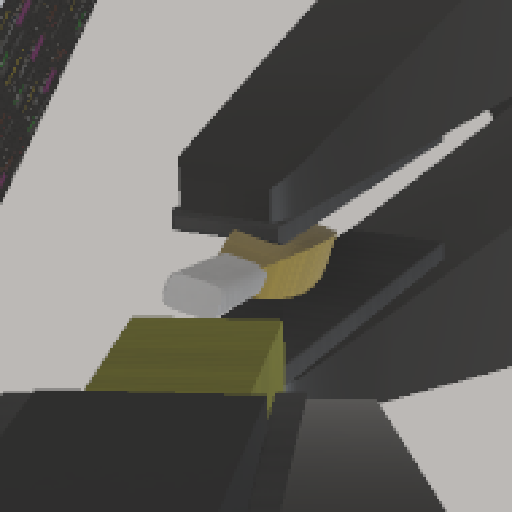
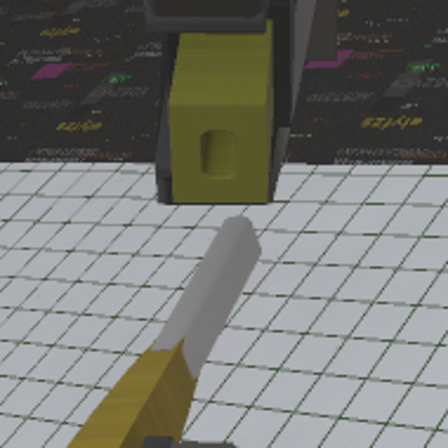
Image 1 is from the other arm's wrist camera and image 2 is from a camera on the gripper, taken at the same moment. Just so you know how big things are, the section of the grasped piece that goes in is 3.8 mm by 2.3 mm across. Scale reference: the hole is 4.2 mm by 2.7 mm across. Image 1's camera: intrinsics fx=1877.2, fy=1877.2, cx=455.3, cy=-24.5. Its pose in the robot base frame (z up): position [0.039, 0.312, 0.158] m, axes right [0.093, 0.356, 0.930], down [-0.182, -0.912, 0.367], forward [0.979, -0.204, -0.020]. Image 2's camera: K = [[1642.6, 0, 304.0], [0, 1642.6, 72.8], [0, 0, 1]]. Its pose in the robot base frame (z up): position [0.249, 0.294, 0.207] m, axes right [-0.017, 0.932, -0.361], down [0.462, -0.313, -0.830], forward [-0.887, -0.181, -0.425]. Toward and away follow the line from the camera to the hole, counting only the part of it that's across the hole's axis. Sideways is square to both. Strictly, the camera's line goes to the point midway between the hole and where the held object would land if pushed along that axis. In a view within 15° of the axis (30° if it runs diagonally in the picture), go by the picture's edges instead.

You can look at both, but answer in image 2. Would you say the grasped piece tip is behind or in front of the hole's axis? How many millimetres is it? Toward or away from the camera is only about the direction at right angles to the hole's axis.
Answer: Behind, 2 mm

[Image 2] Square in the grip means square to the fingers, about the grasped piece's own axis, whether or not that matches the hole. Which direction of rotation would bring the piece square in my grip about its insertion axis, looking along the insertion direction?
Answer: Clockwise

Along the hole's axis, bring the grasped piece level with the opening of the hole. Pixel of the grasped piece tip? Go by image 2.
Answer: (247, 181)

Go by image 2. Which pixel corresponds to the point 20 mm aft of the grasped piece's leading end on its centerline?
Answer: (147, 411)

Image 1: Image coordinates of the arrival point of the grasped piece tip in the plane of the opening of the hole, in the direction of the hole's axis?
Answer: (166, 341)

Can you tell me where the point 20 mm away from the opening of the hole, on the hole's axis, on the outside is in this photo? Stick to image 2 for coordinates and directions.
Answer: (199, 314)

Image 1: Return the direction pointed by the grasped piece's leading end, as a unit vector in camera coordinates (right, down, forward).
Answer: [-0.06, -0.07, -1.00]

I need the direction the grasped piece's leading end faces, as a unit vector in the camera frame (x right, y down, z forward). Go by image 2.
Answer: [0.27, -0.47, 0.84]

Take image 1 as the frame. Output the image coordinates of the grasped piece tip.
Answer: (192, 296)

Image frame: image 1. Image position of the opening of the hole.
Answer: (209, 378)

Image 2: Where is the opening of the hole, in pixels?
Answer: (218, 154)

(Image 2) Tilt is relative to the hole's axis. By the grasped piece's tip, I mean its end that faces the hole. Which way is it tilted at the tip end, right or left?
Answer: right

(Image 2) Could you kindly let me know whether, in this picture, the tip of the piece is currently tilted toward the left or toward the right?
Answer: The tip is tilted toward the right.

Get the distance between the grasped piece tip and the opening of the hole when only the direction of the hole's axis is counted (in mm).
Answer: 7 mm

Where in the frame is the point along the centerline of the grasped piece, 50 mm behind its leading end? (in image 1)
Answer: (307, 240)

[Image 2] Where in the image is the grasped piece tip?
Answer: (243, 236)

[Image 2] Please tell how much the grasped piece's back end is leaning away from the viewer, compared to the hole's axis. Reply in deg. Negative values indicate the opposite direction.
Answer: 2

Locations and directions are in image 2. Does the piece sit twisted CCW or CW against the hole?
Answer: It sits twisted 17° CCW.

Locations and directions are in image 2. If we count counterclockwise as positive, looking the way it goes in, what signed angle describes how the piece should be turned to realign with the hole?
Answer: -17°
